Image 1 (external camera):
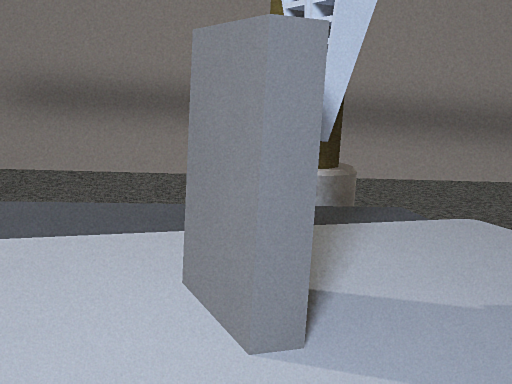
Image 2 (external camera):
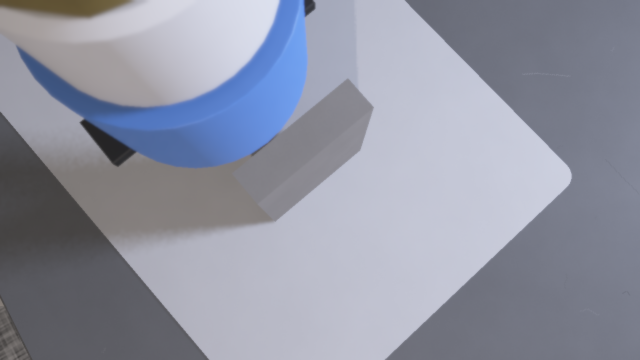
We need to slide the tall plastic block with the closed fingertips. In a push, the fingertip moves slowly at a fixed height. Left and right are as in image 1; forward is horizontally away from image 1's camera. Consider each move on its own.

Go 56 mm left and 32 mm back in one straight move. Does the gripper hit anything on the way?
Yes

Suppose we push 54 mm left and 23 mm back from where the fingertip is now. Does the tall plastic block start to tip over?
Yes

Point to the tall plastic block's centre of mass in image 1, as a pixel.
(243, 173)
